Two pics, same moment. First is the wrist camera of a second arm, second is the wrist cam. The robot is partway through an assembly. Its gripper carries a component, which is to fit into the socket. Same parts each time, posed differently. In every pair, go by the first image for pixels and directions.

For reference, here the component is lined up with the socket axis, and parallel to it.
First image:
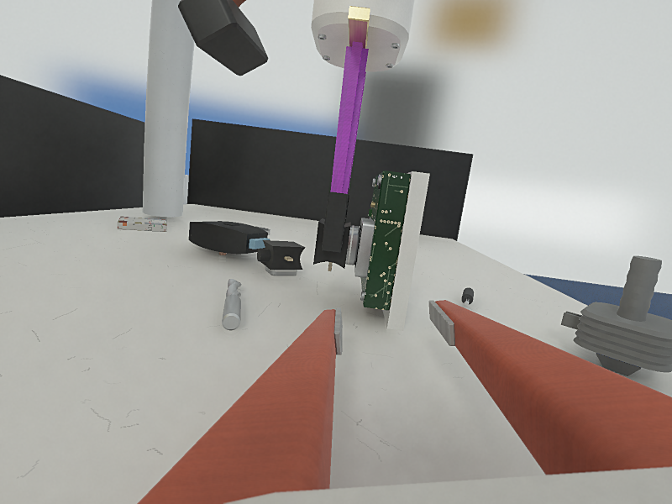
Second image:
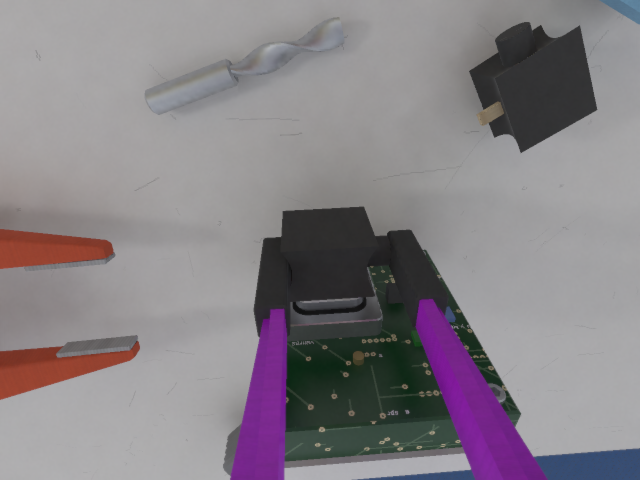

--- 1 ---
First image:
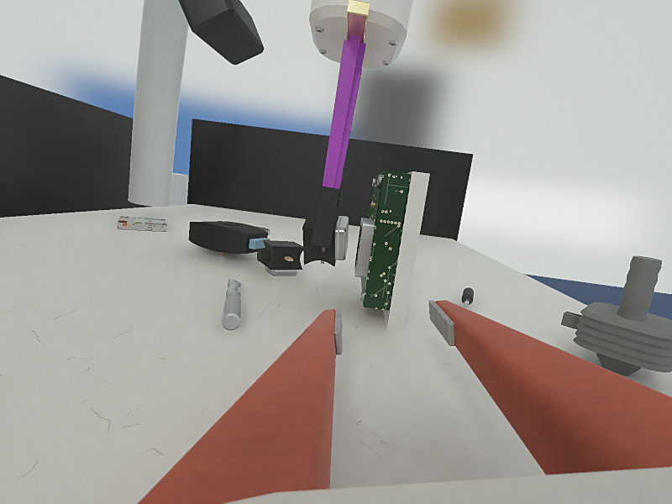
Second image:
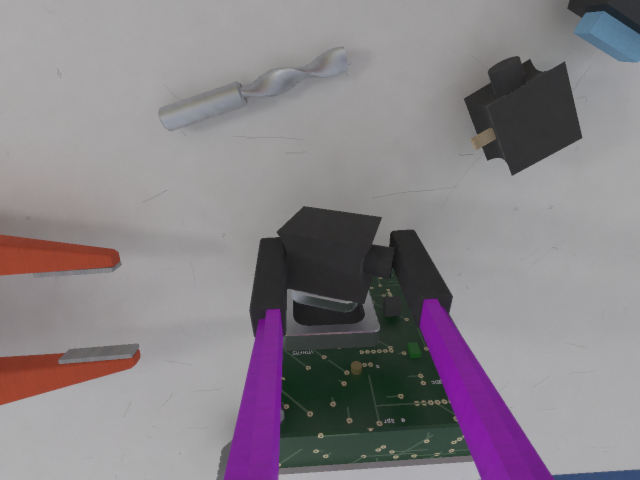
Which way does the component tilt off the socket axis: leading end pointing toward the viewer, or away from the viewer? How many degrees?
toward, 4 deg
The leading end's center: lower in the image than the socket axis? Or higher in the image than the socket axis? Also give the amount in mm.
higher, 3.8 mm
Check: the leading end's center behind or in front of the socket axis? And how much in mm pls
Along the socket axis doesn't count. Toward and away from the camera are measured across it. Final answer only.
in front, 0.5 mm
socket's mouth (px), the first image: [358, 245]

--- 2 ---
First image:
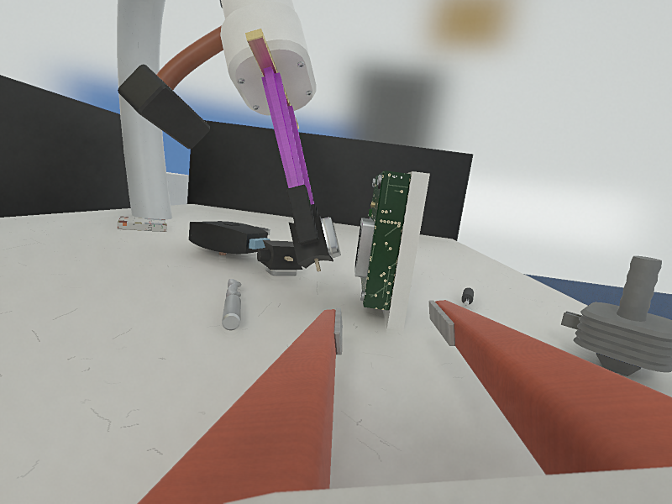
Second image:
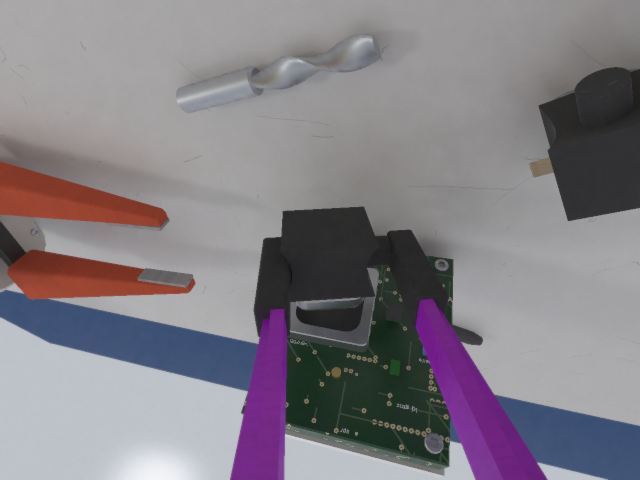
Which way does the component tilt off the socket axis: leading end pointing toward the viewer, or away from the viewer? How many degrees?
toward, 1 deg
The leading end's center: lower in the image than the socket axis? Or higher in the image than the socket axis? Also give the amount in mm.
higher, 3.8 mm
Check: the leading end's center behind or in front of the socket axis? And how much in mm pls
in front, 0.3 mm
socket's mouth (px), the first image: [358, 245]
